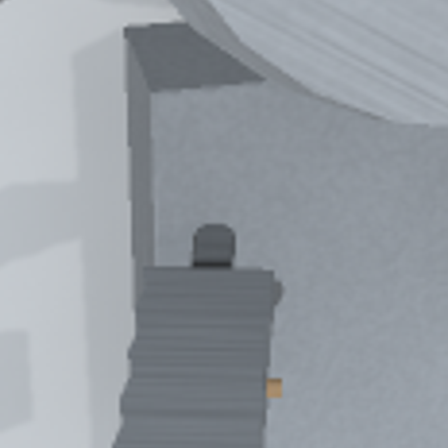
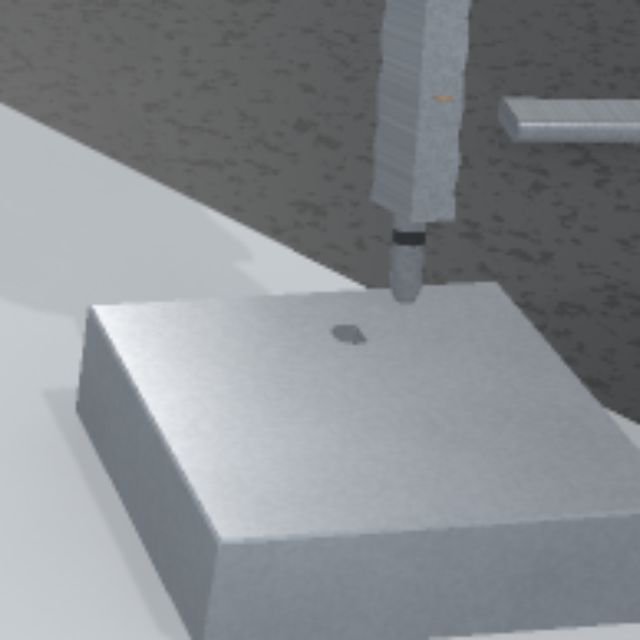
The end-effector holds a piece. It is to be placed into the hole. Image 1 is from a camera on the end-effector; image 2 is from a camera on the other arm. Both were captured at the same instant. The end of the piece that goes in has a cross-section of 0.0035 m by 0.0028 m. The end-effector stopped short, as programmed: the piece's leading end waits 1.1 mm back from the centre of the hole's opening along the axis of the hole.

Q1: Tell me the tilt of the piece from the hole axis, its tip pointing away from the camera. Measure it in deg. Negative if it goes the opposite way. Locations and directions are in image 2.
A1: -13
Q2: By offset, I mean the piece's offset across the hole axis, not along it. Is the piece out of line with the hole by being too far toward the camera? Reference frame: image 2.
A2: No
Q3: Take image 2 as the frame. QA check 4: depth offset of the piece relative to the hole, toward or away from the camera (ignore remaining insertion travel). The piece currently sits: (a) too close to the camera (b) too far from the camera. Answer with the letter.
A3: b
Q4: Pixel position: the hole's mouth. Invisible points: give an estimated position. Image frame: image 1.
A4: (261, 293)
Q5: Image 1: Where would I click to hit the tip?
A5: (216, 230)
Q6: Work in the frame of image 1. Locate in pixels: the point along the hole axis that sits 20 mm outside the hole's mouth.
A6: (316, 425)
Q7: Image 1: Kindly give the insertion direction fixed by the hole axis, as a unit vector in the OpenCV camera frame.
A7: [-0.24, -0.49, 0.84]
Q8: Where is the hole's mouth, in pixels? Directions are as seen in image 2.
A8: (350, 334)
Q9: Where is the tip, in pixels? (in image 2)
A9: (405, 300)
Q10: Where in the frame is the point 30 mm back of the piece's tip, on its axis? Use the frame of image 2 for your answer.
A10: (425, 18)
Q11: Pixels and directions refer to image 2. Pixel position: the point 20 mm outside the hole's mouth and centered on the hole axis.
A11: (383, 163)
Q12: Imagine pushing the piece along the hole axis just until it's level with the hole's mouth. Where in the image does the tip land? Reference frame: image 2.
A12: (403, 309)
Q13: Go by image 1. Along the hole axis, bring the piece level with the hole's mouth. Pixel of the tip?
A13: (213, 224)
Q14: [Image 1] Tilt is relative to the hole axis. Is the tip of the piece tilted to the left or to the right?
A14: The tip is tilted to the right.
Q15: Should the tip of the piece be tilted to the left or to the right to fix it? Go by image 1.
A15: The tip should be tilted to the left.
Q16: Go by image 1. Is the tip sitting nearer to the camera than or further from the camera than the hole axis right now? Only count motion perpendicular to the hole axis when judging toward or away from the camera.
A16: Nearer
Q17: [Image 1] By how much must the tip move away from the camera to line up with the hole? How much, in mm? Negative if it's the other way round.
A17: 8.4
